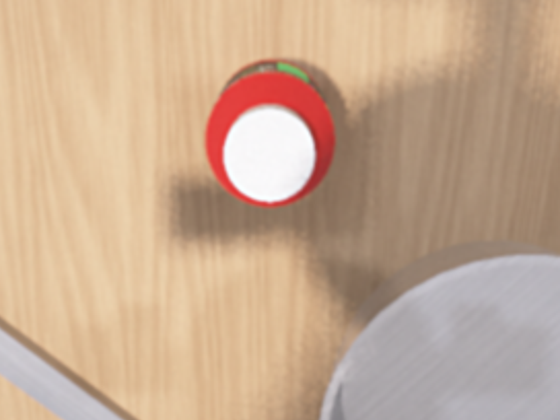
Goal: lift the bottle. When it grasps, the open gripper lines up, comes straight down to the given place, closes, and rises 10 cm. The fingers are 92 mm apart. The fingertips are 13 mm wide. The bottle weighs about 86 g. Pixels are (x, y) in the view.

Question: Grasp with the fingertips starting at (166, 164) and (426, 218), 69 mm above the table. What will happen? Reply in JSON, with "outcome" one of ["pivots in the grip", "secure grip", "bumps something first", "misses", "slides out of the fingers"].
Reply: {"outcome": "slides out of the fingers"}
